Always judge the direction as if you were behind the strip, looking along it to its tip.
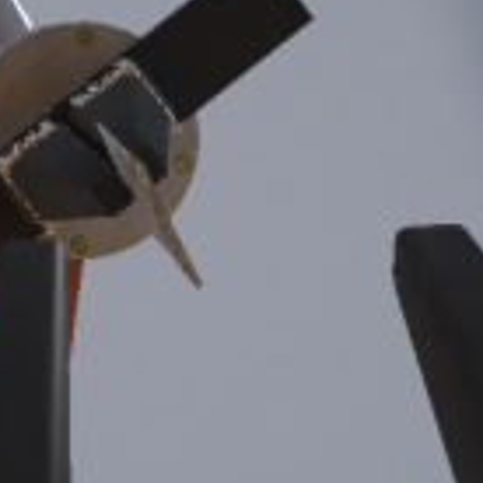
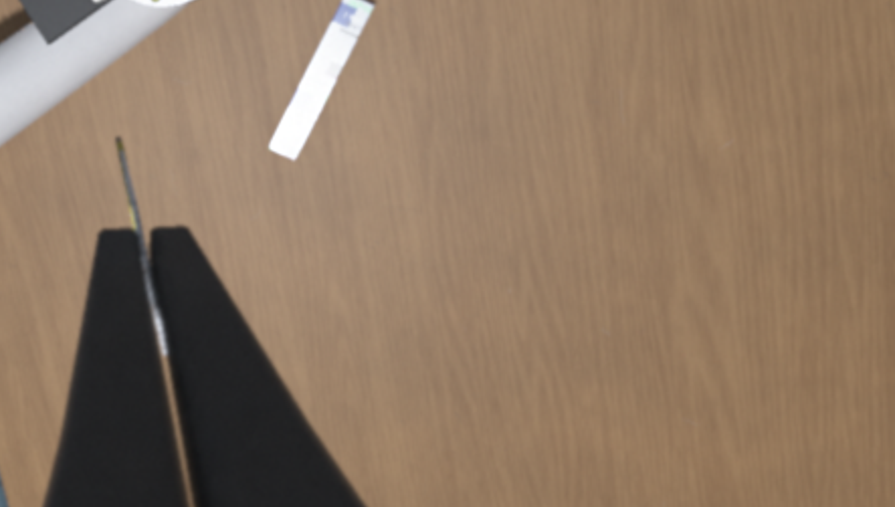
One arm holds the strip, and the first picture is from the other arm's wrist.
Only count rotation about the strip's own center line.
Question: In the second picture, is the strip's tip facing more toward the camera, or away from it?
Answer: Away

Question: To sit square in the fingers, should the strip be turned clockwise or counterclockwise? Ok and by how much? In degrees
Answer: Clockwise, 10.6 deg

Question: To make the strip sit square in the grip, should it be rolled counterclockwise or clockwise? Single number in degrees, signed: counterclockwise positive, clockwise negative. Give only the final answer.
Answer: -10.6
